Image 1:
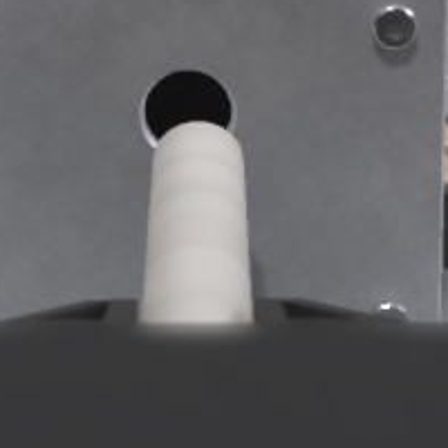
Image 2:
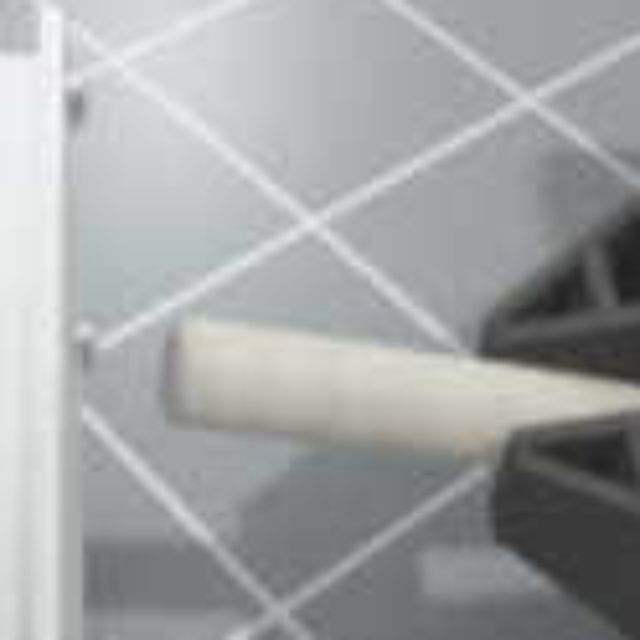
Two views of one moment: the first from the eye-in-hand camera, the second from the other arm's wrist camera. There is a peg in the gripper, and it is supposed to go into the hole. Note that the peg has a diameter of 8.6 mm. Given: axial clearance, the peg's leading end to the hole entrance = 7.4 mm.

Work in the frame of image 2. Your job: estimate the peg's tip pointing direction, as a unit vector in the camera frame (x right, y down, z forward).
[-0.98, -0.12, -0.15]

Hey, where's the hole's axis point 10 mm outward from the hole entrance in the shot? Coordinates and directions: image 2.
x=203, y=361

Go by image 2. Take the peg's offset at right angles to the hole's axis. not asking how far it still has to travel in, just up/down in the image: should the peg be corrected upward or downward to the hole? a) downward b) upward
b

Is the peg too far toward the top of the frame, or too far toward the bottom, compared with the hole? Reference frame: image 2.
Too far toward the bottom

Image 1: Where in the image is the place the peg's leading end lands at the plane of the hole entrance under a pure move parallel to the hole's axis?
x=197, y=134

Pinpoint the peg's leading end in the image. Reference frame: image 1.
x=198, y=157

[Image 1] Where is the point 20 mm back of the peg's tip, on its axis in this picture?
x=197, y=286

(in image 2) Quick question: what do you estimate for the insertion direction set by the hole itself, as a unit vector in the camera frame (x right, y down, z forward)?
[-1.00, 0.02, 0.03]

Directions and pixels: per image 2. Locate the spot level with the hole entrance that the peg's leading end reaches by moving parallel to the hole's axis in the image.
x=73, y=372

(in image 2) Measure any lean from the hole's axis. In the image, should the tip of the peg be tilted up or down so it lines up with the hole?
down

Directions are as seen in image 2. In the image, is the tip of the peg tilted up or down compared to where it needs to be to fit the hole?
up

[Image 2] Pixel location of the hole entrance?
x=72, y=364

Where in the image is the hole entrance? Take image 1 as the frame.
x=188, y=114

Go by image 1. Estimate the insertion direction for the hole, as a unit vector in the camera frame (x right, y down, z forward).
[0.01, -0.18, 0.98]

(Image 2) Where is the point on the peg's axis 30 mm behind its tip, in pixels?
x=521, y=420

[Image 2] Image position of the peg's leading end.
x=168, y=370

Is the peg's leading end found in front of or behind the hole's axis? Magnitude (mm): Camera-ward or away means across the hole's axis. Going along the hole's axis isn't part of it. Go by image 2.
behind, 2 mm

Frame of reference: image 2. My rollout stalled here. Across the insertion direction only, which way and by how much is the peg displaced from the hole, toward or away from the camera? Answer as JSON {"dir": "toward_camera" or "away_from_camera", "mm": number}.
{"dir": "away_from_camera", "mm": 2}

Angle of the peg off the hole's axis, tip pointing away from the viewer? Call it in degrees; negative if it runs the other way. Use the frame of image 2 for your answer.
-9

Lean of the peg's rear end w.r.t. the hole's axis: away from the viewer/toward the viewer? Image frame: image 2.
away
